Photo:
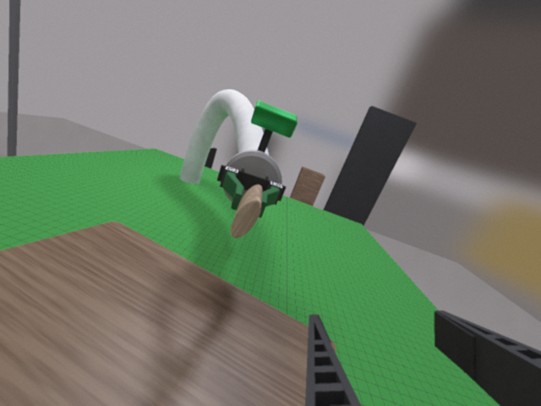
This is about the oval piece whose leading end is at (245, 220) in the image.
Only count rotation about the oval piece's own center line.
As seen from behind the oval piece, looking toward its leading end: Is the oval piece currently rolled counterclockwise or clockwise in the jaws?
Counterclockwise
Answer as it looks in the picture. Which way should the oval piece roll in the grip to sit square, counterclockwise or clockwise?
Counterclockwise
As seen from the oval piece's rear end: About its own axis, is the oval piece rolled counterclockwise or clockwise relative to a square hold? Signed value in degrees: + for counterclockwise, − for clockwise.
14
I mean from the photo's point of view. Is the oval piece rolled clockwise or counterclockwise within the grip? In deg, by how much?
14 deg clockwise
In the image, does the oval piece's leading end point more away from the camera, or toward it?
Toward
